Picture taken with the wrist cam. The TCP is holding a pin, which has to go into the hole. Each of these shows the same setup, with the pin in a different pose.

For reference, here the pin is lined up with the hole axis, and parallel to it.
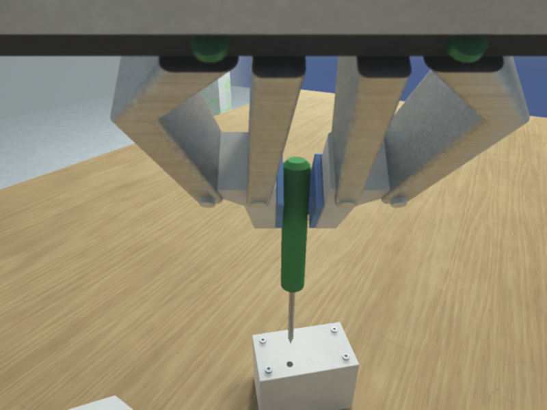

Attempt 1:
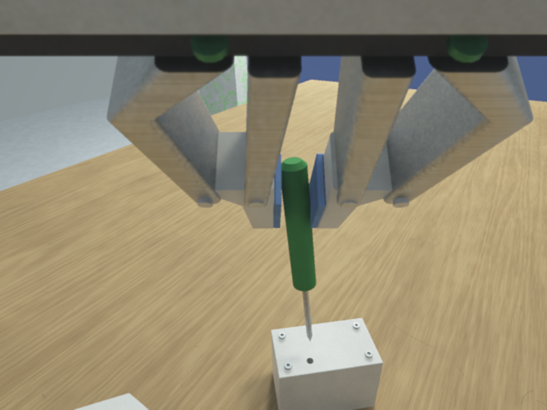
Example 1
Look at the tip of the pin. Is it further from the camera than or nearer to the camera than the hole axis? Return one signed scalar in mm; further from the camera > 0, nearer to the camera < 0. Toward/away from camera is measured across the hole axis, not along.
5
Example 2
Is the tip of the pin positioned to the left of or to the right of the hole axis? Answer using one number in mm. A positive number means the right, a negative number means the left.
0
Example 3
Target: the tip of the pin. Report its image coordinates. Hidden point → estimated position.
[310, 341]
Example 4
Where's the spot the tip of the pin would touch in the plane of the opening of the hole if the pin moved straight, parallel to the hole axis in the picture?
[309, 353]

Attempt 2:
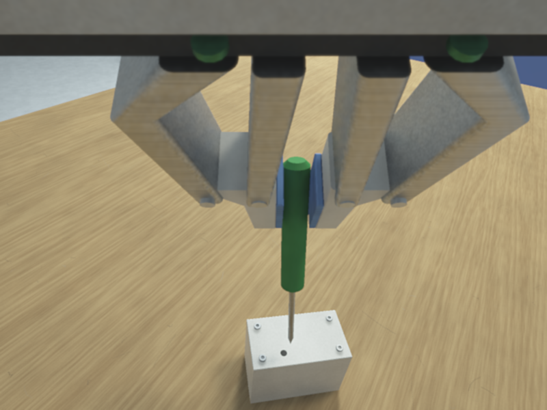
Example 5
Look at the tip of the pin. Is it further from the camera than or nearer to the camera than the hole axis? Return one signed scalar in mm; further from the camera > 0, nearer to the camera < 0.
-1
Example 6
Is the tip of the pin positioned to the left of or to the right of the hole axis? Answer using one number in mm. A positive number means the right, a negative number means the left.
2
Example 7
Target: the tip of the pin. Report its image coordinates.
[290, 343]
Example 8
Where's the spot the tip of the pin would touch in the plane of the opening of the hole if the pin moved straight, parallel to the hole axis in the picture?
[288, 355]

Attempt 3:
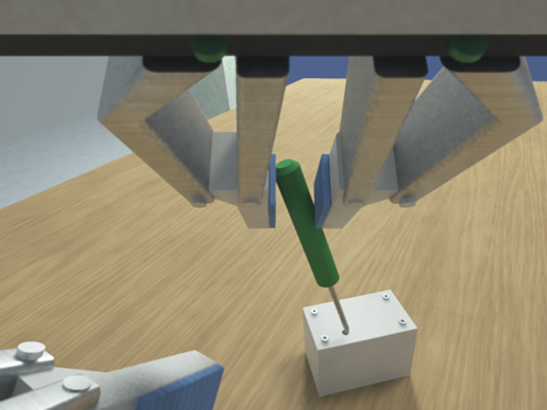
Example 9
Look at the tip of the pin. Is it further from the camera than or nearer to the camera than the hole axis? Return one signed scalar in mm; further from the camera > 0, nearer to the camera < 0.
-3
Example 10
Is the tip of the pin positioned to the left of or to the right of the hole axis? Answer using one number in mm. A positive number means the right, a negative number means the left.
2
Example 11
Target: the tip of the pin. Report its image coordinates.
[348, 334]
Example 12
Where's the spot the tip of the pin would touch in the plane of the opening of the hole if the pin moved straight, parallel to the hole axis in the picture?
[348, 337]

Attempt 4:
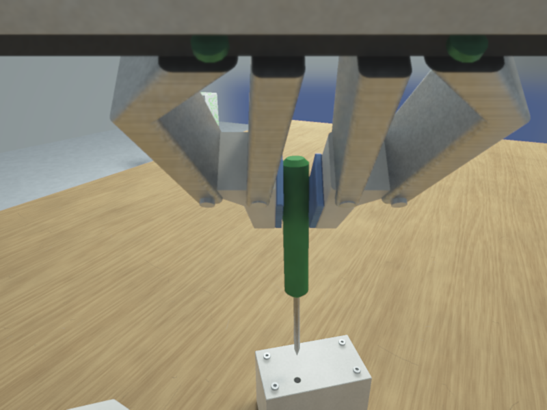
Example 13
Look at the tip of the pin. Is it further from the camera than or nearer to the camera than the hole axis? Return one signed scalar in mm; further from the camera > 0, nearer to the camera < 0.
5
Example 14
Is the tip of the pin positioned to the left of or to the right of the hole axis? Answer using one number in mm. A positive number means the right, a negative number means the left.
-1
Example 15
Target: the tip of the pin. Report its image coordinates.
[297, 355]
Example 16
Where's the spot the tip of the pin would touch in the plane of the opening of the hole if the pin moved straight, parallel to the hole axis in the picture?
[296, 372]

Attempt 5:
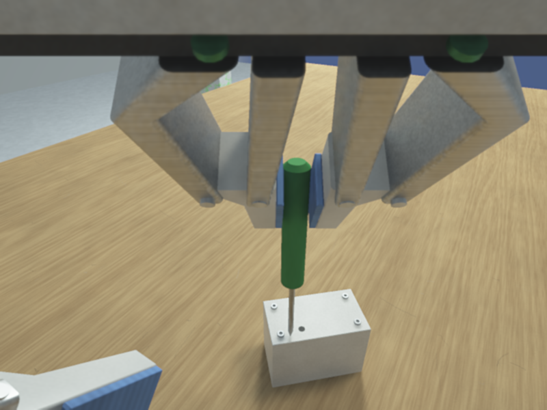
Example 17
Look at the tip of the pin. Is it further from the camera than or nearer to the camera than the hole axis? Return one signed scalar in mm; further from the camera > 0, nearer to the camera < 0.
-5
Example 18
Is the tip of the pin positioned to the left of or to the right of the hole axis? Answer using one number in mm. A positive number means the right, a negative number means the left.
-6
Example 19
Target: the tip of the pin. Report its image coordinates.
[290, 335]
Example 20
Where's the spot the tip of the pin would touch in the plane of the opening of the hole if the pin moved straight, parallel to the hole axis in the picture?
[290, 336]

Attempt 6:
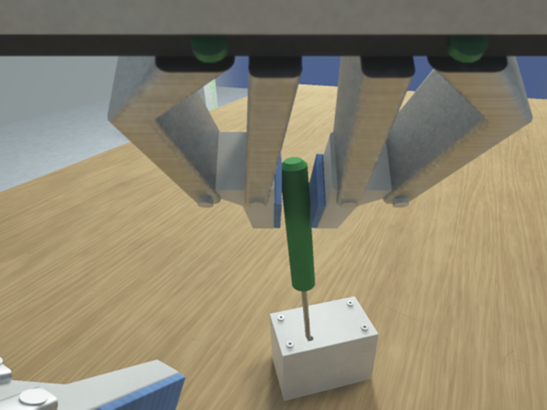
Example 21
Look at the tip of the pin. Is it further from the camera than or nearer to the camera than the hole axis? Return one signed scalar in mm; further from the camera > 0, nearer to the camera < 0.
-7
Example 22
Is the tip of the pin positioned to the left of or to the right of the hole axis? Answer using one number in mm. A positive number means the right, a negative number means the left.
-1
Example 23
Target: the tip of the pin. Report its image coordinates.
[308, 341]
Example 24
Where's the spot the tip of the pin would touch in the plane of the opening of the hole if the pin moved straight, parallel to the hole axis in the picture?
[308, 349]
